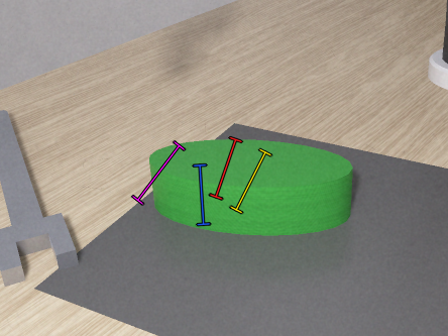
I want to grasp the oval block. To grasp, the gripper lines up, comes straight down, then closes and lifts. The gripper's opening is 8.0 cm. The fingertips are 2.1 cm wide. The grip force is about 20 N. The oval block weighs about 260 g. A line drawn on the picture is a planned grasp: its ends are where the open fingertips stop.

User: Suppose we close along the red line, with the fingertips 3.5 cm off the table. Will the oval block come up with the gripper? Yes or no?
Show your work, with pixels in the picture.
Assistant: Open fingertips: [216, 196] and [235, 139]
Way in: clear.
The fingers overlap it by 0.4 cm from their tips.
Width at the pads: 6.4 cm
Once gripped, the pads press on it head-on.
Weight: about 260 g
Center of mass: [250, 185], 1.7 cm horizontally from the middle of where it's gripped
The pads can hold that.
Answer: Yes
